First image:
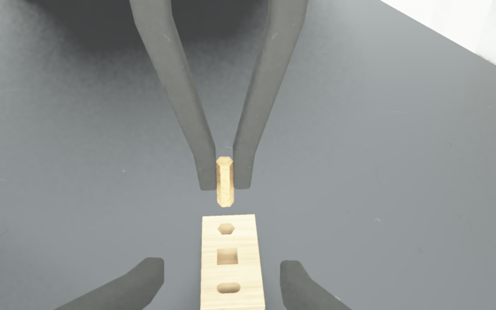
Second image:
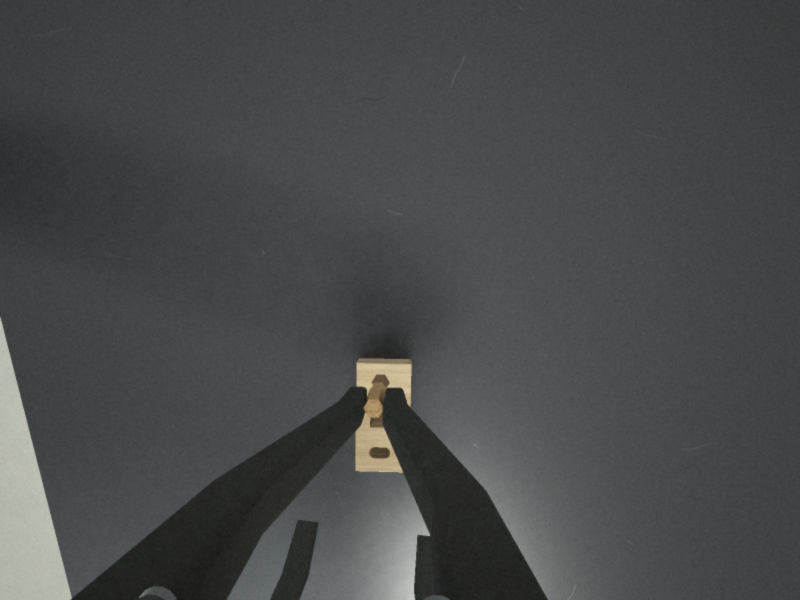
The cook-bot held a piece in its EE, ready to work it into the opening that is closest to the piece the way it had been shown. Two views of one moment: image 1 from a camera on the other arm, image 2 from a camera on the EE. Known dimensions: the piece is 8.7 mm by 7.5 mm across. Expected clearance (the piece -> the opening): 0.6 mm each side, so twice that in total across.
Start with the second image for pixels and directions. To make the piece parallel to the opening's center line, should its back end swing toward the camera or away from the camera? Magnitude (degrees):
0 deg

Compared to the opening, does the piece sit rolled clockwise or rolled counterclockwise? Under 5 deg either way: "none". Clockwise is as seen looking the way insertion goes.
none

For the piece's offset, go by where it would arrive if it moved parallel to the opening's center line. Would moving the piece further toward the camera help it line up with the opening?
No

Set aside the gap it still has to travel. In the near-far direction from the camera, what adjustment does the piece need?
Move it farther from the camera.
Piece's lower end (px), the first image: (225, 201)
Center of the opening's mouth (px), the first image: (226, 228)
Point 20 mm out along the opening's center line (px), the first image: (225, 201)
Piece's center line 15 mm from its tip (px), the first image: (225, 180)
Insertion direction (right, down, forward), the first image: [-0.01, 0.80, 0.60]
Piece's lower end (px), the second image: (378, 390)
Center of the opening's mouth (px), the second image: (380, 382)
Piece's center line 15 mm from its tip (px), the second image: (375, 399)
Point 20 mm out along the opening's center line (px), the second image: (377, 393)
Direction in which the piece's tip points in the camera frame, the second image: [0.02, -0.04, 1.00]
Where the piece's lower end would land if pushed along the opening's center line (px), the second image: (380, 380)
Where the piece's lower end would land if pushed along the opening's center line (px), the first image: (226, 227)

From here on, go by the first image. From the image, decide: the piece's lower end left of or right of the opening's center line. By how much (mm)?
0.1 mm right

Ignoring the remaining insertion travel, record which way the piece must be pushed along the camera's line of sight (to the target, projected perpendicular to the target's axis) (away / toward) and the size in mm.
Toward, 1.3 mm
